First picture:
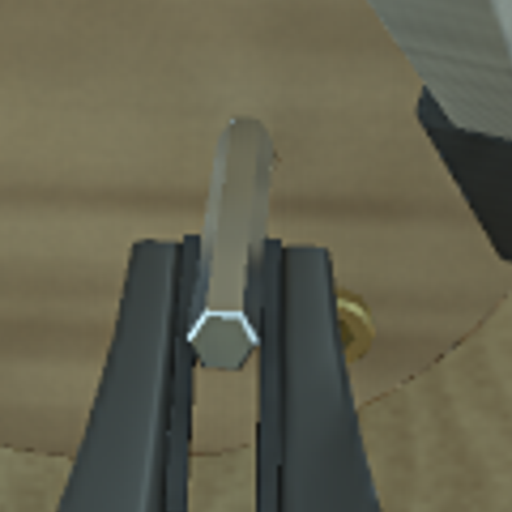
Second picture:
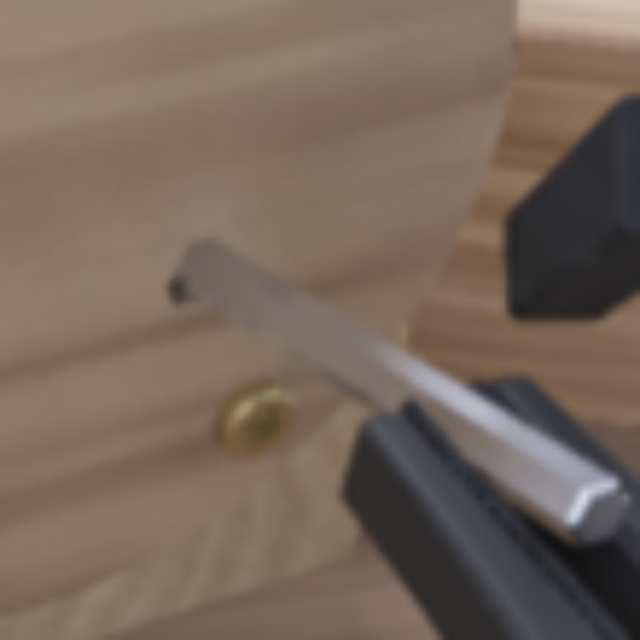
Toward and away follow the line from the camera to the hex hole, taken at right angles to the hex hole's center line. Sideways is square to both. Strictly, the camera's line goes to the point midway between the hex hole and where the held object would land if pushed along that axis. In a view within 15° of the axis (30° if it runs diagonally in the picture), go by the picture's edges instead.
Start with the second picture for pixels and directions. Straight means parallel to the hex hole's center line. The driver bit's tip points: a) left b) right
a

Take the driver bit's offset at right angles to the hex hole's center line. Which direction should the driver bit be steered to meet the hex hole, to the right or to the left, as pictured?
It should be steered to the left.

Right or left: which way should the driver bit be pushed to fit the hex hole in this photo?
It should be pushed to the left.

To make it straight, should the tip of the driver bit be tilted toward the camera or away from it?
The tip should be tilted 12° toward the camera.

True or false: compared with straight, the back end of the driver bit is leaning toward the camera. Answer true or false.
true

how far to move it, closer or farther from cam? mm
farther, 1.4 mm

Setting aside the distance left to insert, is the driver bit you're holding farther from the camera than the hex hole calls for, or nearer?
Nearer
